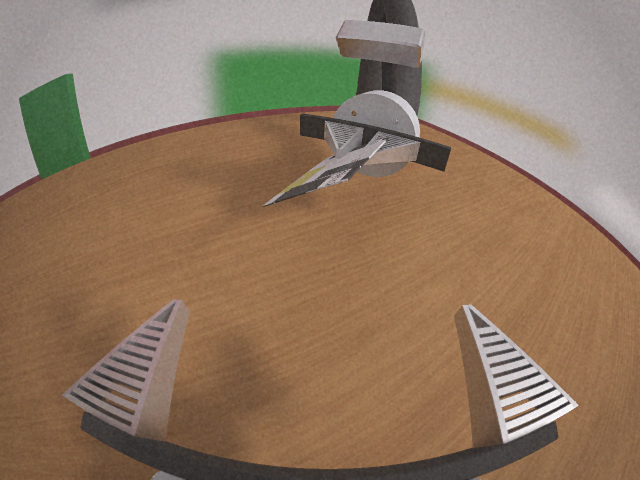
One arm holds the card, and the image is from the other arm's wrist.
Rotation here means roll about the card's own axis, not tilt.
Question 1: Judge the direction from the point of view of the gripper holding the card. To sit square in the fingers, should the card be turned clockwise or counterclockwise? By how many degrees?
31 degrees counterclockwise
